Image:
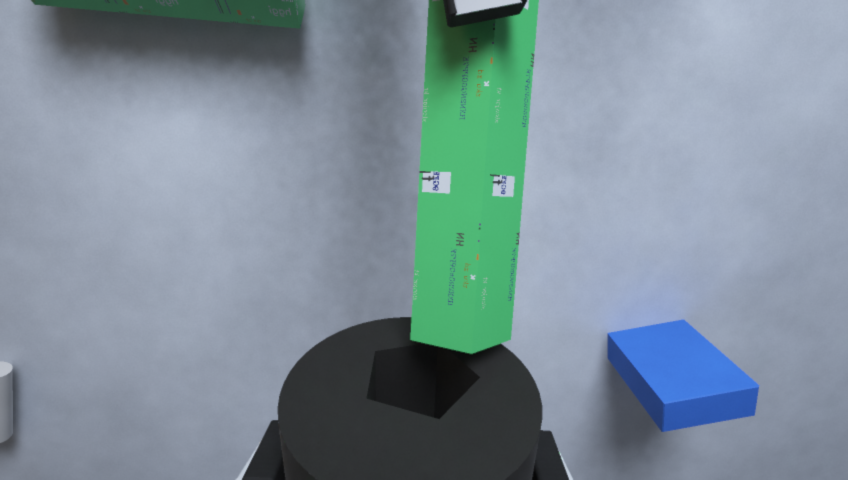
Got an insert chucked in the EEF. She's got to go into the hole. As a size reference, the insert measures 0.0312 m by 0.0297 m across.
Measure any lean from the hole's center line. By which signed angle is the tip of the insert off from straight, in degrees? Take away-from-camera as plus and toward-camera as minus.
-16.6°

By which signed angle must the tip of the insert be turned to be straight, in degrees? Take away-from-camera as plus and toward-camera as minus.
+16.6°

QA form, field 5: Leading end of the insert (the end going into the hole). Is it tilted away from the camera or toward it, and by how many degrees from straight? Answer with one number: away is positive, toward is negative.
-16.6°

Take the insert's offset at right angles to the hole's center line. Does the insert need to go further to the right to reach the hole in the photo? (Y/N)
N

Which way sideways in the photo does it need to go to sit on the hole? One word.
left

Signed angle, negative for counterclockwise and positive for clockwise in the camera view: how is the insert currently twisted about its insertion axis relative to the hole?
8.3°

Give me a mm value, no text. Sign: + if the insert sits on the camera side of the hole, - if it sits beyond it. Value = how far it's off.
-15
